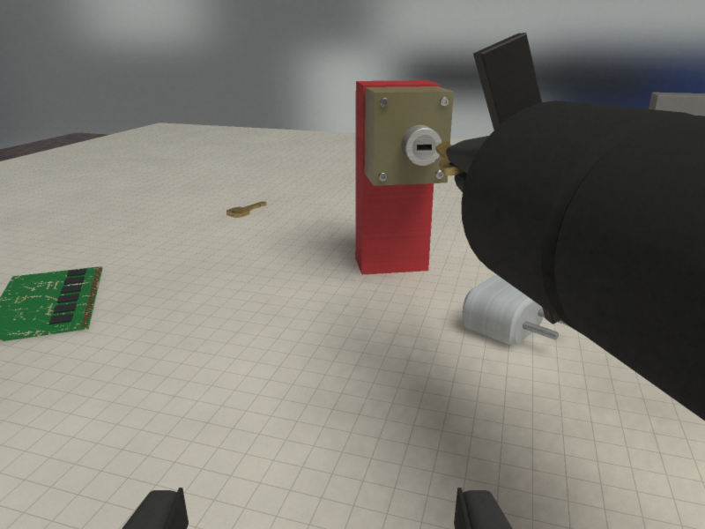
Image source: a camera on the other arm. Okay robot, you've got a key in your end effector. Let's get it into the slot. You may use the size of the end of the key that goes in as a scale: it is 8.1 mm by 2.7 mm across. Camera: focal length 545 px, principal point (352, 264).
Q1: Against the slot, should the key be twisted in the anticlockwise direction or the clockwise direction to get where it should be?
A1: clockwise
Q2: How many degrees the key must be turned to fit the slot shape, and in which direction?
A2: 21.3° clockwise
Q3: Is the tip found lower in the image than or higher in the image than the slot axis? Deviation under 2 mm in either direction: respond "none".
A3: higher
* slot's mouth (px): (424, 147)
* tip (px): (442, 145)
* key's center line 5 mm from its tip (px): (444, 147)
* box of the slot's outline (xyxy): [416, 144, 431, 150]
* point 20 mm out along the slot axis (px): (434, 154)
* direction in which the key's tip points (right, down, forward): [-0.09, -0.39, 0.91]
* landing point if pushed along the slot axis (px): (425, 134)
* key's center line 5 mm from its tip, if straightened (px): (445, 147)
